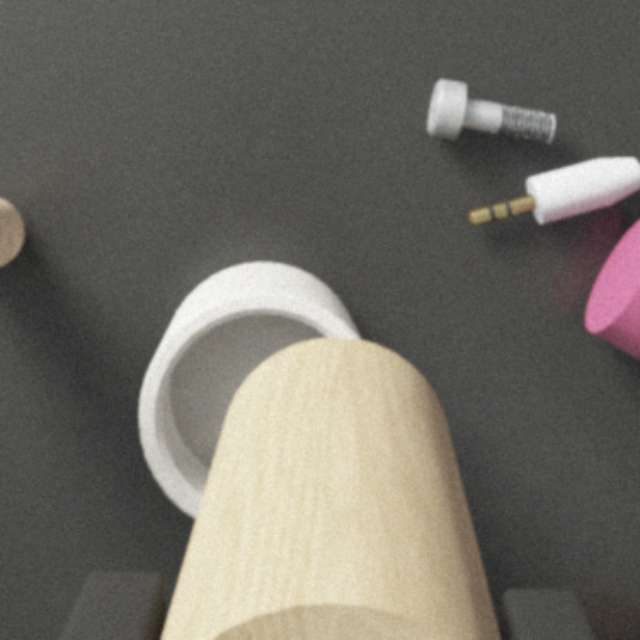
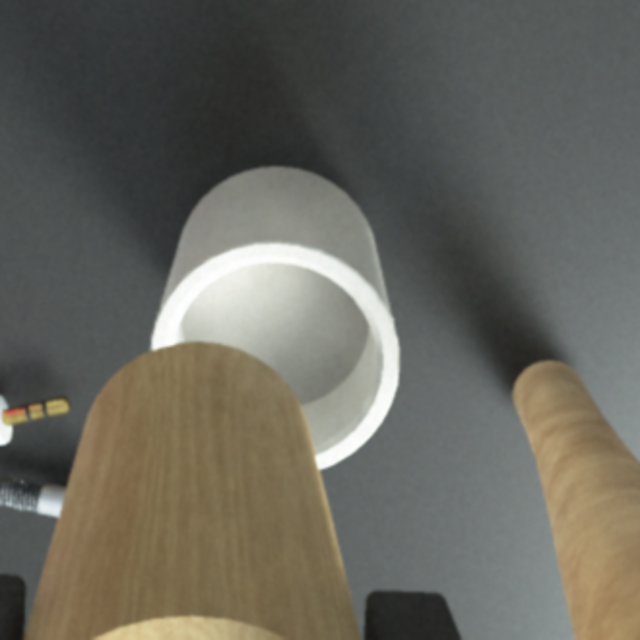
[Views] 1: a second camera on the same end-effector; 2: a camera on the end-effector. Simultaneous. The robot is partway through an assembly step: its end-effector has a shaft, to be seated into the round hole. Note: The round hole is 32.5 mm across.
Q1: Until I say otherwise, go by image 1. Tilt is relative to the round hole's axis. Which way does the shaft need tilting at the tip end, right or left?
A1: Left
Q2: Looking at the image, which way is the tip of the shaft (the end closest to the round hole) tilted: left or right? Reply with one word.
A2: right
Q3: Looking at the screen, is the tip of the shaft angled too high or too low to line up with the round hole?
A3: Too high
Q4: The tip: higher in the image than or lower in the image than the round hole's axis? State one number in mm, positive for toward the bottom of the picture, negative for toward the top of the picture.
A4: -2
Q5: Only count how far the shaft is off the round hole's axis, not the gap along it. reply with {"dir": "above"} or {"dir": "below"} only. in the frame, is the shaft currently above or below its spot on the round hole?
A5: {"dir": "above"}
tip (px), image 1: (335, 449)
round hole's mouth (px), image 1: (262, 415)
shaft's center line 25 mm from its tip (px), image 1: (334, 523)
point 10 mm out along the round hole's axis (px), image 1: (262, 429)
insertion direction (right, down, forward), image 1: [-0.07, 0.01, 1.00]
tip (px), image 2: (196, 454)
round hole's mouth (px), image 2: (273, 361)
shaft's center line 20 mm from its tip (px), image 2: (195, 513)
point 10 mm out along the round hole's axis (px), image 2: (272, 387)
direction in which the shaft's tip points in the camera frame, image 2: [-0.01, -0.09, 1.00]
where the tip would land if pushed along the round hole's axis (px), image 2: (210, 370)
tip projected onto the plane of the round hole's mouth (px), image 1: (324, 404)
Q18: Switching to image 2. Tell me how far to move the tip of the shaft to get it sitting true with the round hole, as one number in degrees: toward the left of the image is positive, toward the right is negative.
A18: -3°
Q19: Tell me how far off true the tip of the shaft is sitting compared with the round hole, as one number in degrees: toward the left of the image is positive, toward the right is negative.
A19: 3°
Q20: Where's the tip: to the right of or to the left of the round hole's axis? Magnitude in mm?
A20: 10 mm left
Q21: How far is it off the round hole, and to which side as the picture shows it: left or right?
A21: 10 mm to the left
